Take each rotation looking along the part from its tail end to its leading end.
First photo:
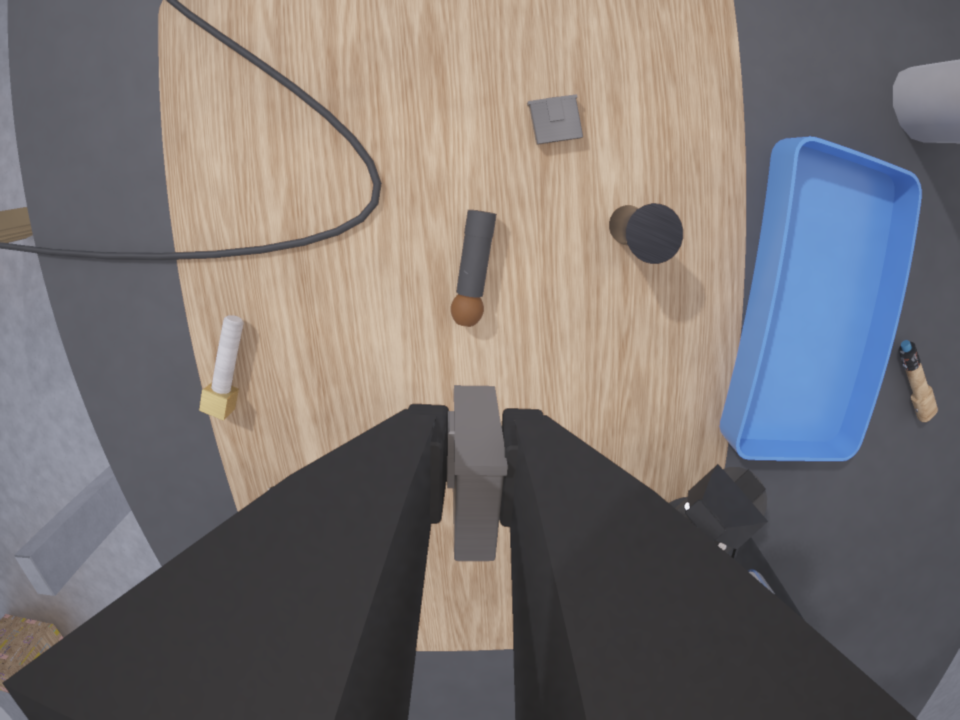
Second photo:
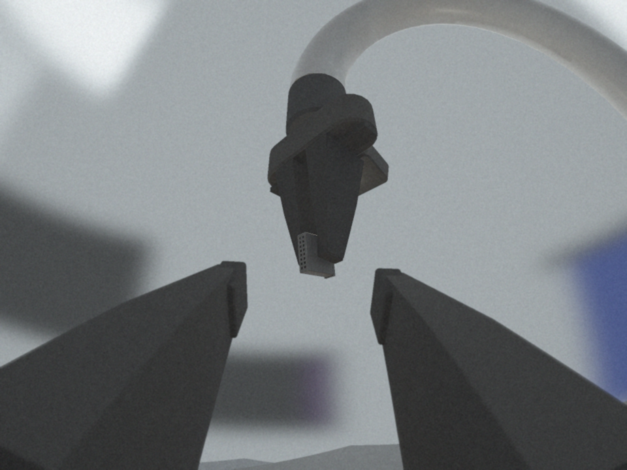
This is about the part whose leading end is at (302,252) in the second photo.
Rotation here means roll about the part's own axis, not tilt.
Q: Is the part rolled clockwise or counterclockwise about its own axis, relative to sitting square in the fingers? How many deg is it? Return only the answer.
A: 4° counterclockwise

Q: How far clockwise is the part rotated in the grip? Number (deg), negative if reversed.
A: -4
